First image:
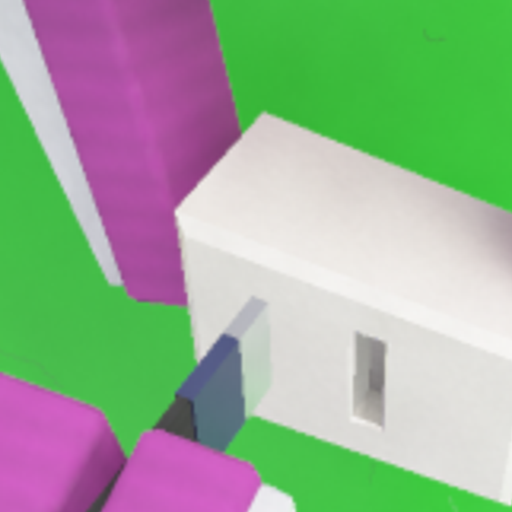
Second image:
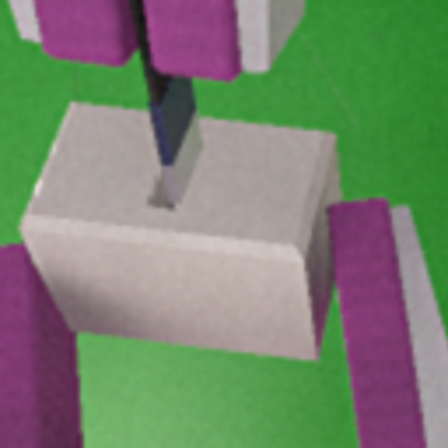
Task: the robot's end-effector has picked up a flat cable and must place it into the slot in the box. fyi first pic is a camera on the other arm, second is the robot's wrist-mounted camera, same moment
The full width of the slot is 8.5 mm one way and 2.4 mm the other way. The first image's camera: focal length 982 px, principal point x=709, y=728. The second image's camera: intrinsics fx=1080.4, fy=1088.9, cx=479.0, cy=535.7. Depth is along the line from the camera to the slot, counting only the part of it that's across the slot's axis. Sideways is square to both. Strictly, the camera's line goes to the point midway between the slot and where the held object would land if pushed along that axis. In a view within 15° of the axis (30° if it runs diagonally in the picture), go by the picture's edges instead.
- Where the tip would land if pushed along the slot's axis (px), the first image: x=307, y=279
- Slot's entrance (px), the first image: x=367, y=383
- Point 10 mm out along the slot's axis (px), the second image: x=149, y=86
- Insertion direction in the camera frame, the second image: [-0.05, 0.47, 0.88]
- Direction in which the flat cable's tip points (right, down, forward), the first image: [0.21, -0.82, 0.54]
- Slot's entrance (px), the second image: x=172, y=173
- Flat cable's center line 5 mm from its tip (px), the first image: x=227, y=388
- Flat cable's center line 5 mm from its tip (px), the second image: x=177, y=126
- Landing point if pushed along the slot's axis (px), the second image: x=202, y=237
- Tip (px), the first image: x=262, y=342
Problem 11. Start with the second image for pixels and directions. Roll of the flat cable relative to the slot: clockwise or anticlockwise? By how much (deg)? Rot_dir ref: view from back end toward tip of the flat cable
Clockwise, 2 degrees
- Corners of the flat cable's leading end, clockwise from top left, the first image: x=252, y=295, x=268, y=302, x=272, y=385, x=256, y=378
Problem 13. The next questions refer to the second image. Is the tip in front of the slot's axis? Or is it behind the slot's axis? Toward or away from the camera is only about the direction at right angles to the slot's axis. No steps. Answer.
In front
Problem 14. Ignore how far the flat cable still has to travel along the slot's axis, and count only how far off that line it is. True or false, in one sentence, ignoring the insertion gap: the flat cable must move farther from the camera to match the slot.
True, it must move farther from the camera.
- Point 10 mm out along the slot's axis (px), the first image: x=318, y=466
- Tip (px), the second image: x=186, y=173
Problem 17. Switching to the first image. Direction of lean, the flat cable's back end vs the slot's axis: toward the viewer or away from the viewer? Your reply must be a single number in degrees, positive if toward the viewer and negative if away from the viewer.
-3
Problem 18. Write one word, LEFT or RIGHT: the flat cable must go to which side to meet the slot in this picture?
RIGHT
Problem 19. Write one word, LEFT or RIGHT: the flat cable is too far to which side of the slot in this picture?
LEFT
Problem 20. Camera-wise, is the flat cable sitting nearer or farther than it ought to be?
nearer
